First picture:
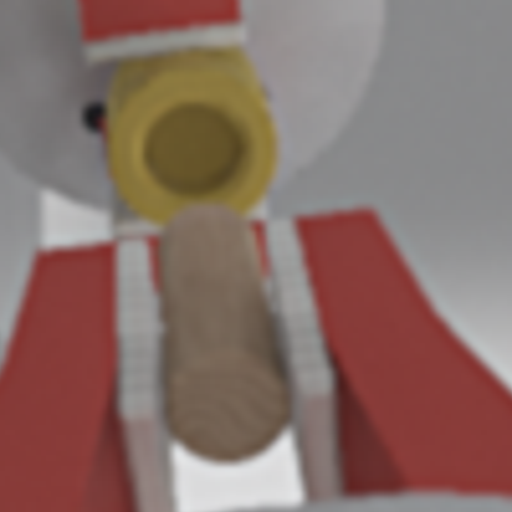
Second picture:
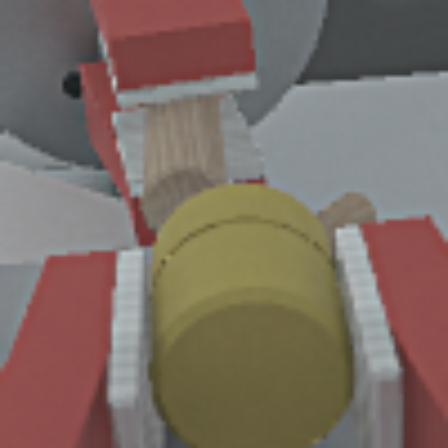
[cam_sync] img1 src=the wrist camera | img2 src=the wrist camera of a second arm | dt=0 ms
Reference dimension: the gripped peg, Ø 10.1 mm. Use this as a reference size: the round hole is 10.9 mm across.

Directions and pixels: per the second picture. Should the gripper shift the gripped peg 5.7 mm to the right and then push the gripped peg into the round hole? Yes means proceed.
Yes. It's already straight, so go ahead.
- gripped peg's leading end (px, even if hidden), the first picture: (207, 249)
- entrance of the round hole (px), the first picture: (193, 153)
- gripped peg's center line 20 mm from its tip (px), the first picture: (217, 324)
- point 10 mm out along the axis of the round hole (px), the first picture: (197, 180)
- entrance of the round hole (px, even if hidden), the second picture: (241, 263)
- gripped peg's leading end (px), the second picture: (185, 206)
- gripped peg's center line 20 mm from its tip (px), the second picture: (183, 142)
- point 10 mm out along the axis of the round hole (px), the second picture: (237, 222)
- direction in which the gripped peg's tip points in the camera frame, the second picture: [0.01, 0.33, -0.94]
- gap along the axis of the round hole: 15.5 mm
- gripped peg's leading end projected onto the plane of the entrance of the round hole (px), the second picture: (187, 268)
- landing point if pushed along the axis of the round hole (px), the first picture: (200, 202)
